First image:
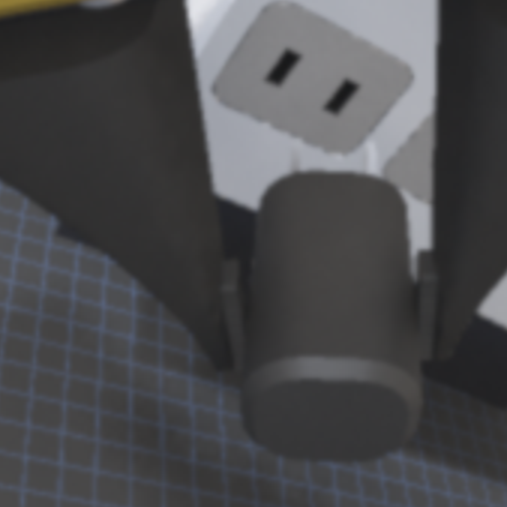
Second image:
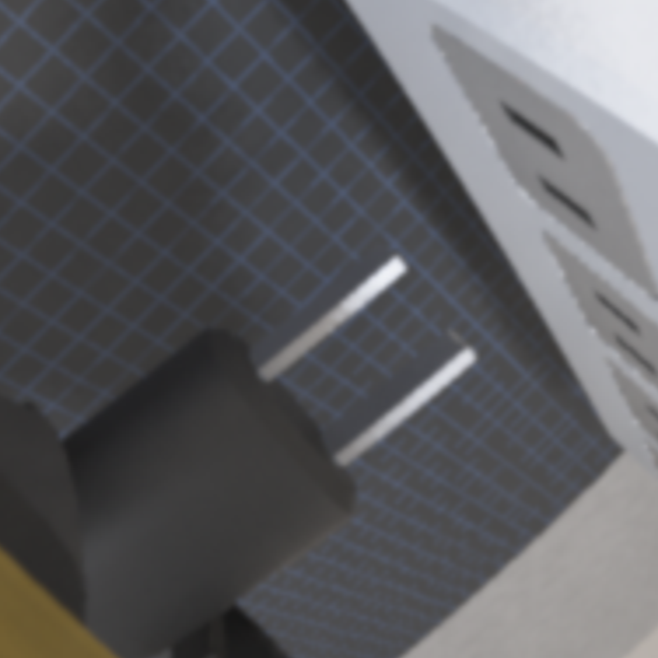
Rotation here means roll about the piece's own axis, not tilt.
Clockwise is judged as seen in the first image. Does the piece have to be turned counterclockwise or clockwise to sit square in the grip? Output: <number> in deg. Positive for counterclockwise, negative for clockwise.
5

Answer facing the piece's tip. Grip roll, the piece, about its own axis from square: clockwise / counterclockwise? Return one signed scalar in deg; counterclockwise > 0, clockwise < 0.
5
